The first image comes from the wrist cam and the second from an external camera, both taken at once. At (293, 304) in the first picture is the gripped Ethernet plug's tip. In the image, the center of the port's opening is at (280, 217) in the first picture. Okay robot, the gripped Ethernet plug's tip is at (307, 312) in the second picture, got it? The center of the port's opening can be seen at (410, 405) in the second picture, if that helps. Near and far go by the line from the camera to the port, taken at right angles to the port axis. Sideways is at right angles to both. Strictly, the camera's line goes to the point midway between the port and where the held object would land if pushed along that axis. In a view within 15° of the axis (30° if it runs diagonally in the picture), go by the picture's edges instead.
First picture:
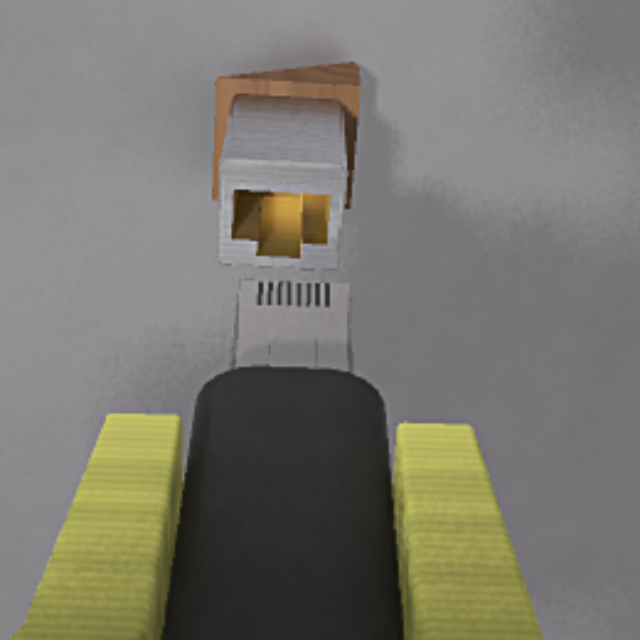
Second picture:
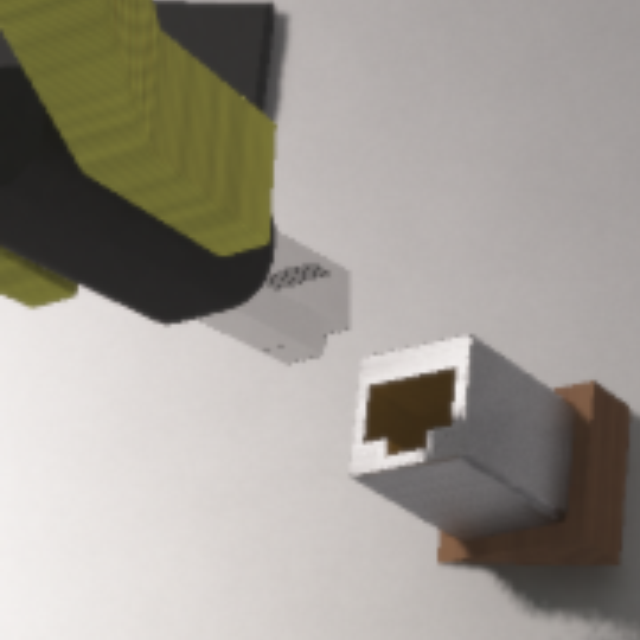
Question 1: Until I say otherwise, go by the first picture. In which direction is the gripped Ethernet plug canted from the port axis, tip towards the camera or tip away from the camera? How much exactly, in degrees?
towards, 4.9°

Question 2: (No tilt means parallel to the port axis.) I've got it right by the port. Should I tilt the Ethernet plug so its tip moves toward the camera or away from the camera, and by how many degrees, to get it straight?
Tip away from the camera, 4.9°

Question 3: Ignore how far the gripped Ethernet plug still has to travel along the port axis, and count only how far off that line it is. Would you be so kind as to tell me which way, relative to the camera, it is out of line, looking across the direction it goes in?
Toward the camera

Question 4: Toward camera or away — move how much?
1.6 mm away from the camera.

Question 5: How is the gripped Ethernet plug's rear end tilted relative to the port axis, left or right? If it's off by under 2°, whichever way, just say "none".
none
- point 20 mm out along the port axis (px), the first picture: (275, 316)
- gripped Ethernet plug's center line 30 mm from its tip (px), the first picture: (285, 563)
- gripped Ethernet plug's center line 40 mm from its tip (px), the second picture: (25, 164)
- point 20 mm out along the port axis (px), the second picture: (292, 330)
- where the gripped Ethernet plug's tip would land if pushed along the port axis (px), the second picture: (425, 388)
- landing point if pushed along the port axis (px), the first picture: (296, 206)

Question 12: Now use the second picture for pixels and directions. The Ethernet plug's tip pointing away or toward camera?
away

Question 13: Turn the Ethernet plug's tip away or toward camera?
toward

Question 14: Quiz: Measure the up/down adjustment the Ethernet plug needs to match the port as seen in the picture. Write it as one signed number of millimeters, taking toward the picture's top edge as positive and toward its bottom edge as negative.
-2.5 mm

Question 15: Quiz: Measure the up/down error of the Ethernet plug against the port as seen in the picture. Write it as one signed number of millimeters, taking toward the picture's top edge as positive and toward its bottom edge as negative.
+2.5 mm

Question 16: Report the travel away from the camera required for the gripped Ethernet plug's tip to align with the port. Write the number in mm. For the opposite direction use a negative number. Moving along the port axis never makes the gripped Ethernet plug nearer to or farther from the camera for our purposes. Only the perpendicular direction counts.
0.5
